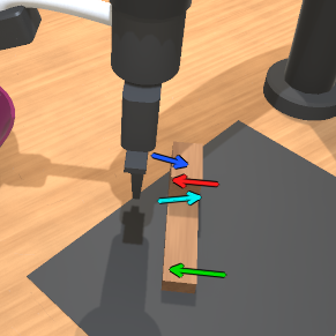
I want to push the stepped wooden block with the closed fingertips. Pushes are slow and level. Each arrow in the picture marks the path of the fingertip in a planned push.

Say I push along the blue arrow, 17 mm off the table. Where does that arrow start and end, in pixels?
From (153, 155) to (185, 164)

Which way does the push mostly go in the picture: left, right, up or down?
right

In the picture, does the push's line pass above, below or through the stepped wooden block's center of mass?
Above it

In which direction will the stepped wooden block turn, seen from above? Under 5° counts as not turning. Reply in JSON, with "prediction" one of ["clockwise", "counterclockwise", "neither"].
{"prediction": "clockwise"}
